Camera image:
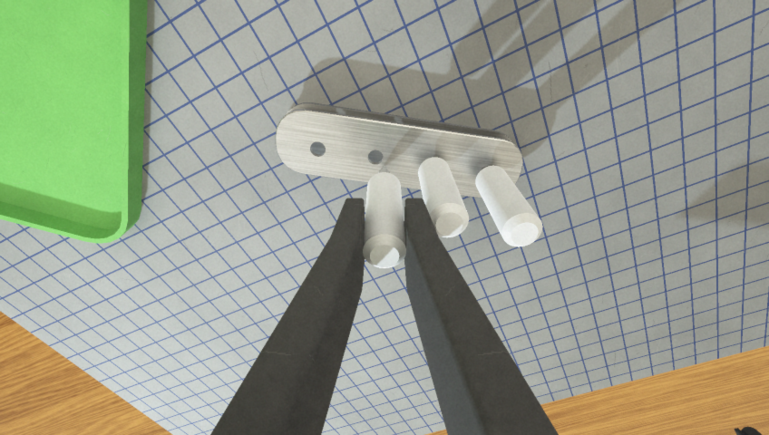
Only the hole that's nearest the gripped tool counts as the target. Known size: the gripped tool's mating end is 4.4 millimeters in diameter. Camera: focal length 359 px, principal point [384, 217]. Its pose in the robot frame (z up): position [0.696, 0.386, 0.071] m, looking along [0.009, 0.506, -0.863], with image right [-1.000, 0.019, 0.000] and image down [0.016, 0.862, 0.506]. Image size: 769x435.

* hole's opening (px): [375, 157]
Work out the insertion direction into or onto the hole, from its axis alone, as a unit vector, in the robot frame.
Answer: [0.00, 0.00, -1.00]
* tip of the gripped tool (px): [383, 166]
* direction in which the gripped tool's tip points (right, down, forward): [0.00, -0.56, 0.83]
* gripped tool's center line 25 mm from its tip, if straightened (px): [383, 194]
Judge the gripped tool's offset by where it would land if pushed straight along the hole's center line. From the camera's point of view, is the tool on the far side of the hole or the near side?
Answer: The far side
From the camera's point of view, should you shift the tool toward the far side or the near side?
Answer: The near side
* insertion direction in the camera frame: [0.00, -0.51, 0.86]
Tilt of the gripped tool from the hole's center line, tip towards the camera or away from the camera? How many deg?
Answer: 3° towards
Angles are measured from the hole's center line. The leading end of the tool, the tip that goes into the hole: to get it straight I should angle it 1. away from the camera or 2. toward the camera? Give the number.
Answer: 1
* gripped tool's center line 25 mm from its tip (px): [384, 198]
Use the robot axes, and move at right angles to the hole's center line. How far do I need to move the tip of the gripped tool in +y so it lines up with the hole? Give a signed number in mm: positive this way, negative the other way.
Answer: -3.7
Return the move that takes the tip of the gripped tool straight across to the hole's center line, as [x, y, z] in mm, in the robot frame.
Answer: [3.2, -3.7, 0.0]
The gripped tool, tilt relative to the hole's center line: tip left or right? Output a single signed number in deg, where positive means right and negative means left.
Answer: 0
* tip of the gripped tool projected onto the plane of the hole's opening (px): [383, 166]
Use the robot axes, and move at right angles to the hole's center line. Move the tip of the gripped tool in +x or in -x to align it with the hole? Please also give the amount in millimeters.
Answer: 3.2 mm +x
